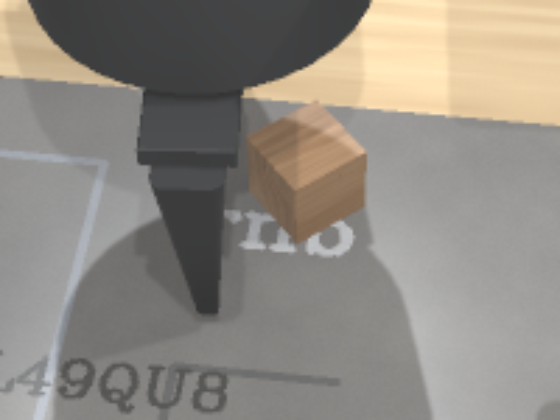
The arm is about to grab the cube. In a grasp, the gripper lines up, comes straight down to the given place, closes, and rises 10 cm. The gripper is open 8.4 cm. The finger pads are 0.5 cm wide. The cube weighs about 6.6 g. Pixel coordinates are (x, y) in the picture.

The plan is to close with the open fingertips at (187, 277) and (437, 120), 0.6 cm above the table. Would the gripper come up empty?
No.
